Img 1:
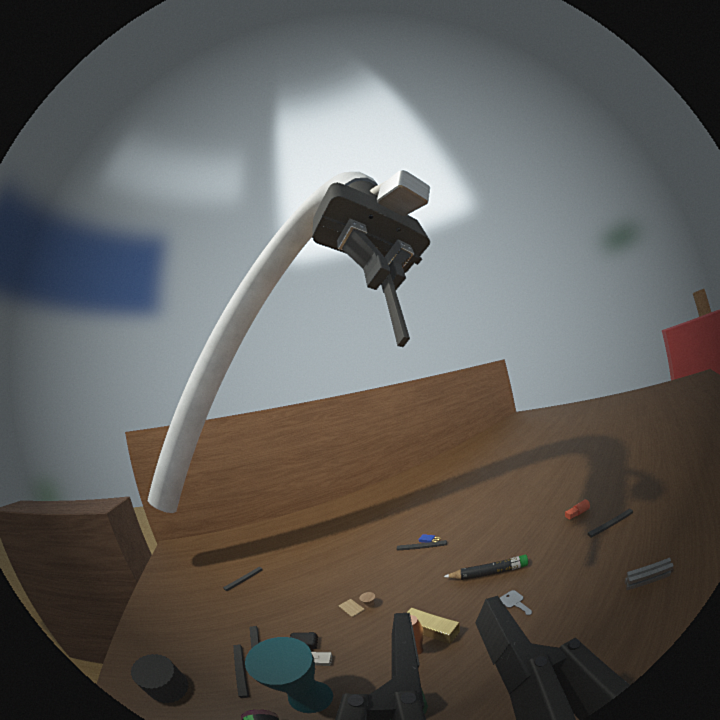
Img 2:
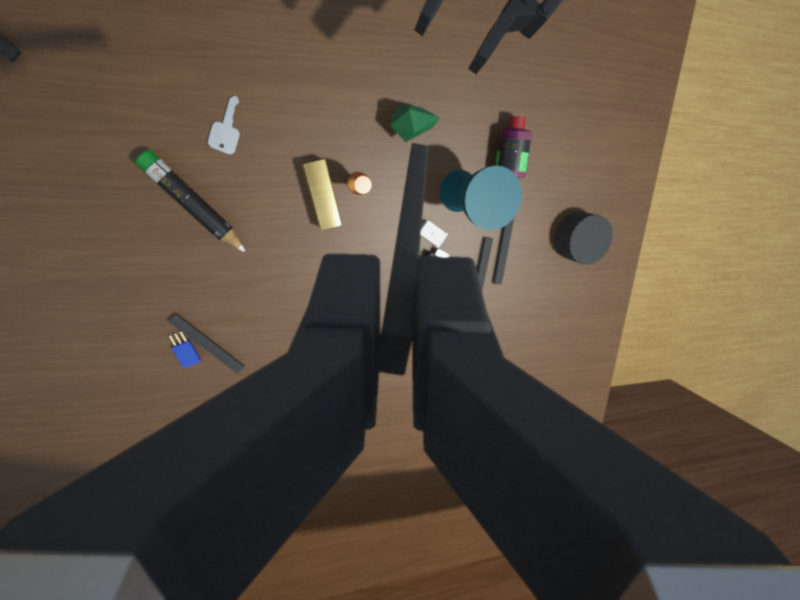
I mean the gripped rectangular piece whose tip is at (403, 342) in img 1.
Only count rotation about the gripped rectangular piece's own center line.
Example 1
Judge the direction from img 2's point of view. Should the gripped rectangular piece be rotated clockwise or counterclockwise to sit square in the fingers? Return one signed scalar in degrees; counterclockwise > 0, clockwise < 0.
6
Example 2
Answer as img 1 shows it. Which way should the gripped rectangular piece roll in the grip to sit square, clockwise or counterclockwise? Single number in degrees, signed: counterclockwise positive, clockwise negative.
-6
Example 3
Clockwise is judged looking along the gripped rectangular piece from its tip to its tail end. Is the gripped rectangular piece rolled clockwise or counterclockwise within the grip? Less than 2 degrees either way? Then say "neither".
Counterclockwise
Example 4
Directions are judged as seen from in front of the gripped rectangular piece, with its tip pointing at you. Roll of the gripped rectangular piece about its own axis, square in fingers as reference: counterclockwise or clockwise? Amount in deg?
6 degrees counterclockwise
